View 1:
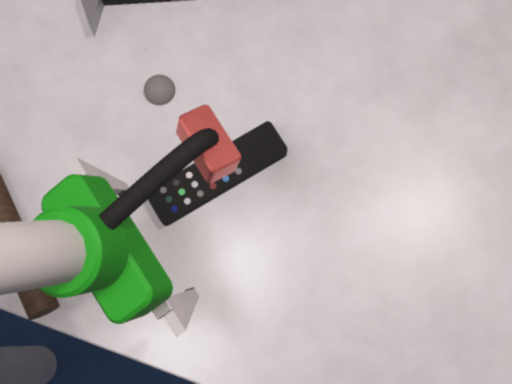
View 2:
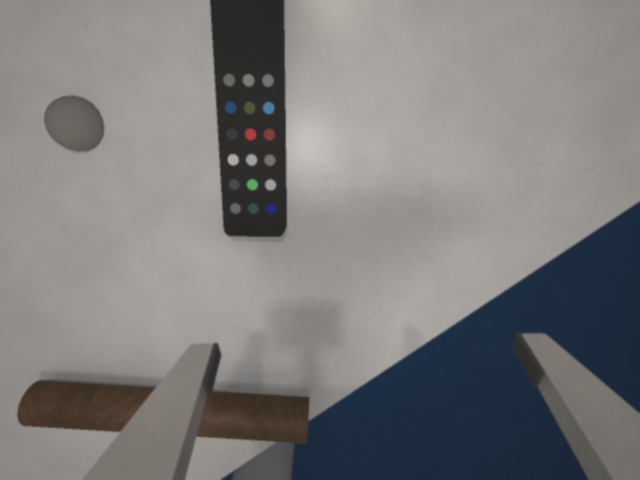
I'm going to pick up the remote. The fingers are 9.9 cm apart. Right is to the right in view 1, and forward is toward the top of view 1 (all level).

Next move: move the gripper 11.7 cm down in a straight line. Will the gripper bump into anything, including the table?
No.
